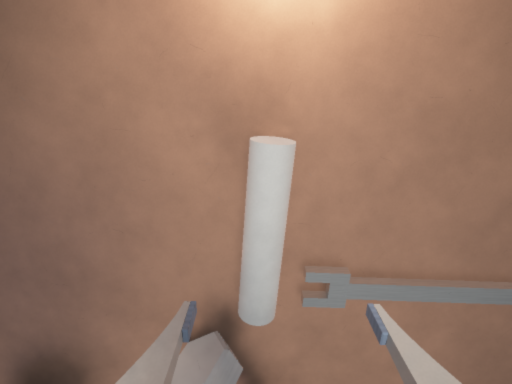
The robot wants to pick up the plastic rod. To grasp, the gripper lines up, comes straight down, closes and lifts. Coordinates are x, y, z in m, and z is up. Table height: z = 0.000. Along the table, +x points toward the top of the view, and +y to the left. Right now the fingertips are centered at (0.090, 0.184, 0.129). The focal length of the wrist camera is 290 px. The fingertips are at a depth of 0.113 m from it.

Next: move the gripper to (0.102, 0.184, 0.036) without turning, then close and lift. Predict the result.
The fingers miss it, and close on air.
